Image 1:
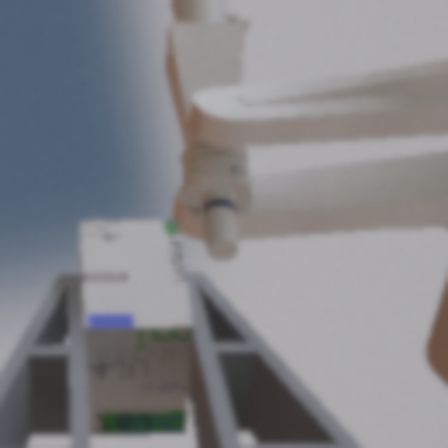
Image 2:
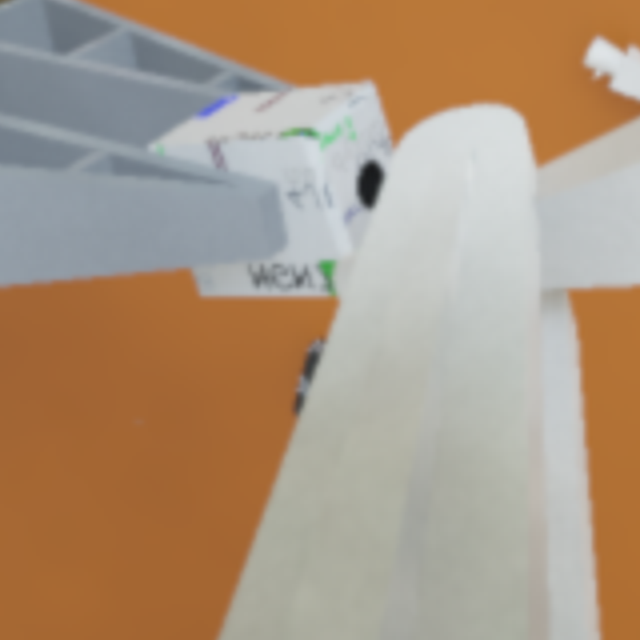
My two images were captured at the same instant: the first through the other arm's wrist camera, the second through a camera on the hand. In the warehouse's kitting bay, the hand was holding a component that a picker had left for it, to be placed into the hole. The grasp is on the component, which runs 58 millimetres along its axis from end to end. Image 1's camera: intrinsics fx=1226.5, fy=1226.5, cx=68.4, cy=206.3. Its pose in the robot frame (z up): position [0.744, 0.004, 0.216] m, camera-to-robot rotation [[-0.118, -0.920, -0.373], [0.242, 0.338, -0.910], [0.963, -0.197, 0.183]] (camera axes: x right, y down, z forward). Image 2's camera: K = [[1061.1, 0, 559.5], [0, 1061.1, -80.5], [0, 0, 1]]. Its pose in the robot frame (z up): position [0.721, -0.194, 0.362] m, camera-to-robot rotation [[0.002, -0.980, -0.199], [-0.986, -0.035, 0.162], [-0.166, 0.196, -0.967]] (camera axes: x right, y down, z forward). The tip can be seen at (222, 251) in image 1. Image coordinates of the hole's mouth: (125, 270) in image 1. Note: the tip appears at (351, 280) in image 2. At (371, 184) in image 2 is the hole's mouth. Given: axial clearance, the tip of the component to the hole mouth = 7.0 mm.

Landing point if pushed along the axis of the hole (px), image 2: (296, 279)
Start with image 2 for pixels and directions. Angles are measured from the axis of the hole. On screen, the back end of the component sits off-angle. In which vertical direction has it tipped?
Up
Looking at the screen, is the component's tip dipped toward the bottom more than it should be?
Yes
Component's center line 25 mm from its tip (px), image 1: (212, 132)
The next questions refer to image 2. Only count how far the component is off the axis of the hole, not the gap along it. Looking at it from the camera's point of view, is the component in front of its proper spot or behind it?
front
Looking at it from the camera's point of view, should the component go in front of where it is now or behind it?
behind
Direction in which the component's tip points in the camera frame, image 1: [-0.01, 0.76, -0.65]
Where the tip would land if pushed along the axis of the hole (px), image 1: (228, 280)
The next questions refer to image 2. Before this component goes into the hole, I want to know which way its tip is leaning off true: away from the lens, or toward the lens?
Away from the lens
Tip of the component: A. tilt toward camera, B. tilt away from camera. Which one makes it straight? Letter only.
A
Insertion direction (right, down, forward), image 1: [0.01, 0.58, -0.81]
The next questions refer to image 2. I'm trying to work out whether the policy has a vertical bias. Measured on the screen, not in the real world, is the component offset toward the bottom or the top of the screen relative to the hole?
Bottom
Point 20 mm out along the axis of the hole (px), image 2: (525, 177)
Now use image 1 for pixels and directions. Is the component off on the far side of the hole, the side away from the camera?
Yes
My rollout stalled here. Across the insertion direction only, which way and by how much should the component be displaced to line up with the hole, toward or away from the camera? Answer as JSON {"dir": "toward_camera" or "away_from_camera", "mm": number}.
{"dir": "toward_camera", "mm": 4.4}
